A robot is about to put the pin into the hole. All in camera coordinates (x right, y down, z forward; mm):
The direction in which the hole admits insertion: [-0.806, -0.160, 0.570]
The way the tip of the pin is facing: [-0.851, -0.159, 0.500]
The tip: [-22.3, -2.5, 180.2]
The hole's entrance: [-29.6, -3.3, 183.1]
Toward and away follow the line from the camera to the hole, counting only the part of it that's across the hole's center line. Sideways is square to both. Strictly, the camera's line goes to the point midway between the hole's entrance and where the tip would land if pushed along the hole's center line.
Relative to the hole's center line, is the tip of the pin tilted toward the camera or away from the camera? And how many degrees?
Toward, 5 deg
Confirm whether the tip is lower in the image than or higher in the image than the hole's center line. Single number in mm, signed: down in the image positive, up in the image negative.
-0.7
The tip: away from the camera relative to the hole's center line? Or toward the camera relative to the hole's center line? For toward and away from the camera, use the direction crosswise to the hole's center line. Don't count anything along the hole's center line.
Away
